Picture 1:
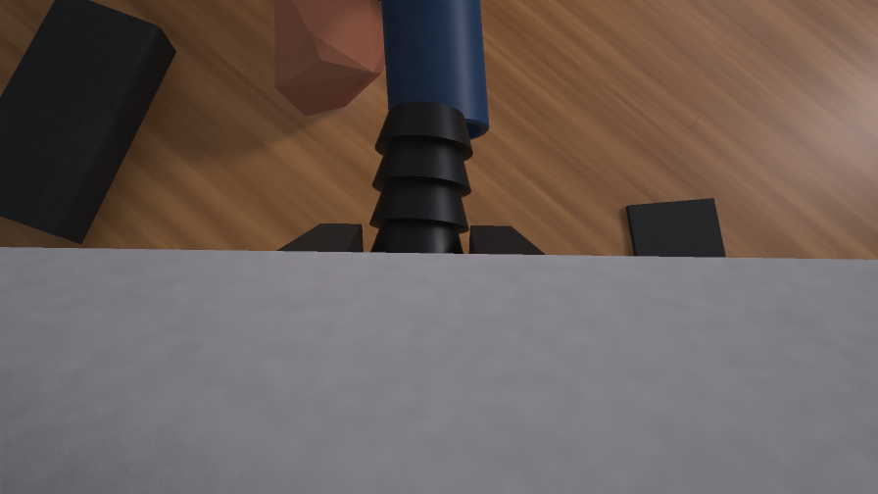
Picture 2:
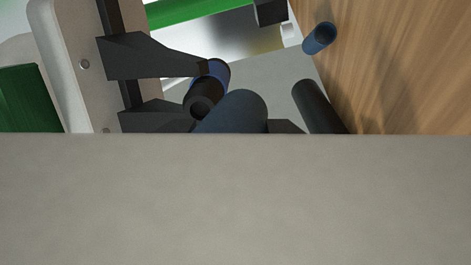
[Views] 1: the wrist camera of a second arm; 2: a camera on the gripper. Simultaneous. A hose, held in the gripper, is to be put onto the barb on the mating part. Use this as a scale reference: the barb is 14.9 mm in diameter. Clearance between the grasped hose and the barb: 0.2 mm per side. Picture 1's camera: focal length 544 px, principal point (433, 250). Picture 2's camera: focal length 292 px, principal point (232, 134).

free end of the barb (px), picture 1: (426, 116)
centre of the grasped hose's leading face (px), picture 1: (439, 133)
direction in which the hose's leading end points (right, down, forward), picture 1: [0.07, 1.00, -0.04]
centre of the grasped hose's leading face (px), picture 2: (242, 114)
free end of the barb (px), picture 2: (199, 111)
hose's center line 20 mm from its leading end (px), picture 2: (234, 131)
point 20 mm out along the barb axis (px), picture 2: (190, 134)
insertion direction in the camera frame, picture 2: [0.04, -0.42, 0.91]
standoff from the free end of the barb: 3 mm
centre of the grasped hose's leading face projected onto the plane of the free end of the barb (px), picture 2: (242, 111)
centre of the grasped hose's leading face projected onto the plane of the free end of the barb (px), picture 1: (438, 147)

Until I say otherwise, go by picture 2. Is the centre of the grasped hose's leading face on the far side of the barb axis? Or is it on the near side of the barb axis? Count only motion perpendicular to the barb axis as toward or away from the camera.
near side

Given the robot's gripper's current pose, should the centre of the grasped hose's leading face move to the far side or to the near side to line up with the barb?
far side

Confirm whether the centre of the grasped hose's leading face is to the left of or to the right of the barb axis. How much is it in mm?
right, 15 mm

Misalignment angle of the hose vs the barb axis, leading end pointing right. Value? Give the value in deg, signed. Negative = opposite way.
7.0

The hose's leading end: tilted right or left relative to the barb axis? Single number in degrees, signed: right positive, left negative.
7.0

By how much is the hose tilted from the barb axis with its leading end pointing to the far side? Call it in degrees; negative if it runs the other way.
5.2

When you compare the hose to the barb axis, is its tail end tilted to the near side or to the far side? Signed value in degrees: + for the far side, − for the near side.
-5.2

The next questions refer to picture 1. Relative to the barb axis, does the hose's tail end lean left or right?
left

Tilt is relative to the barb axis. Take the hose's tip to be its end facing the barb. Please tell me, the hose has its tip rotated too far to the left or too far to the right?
Too far to the right.
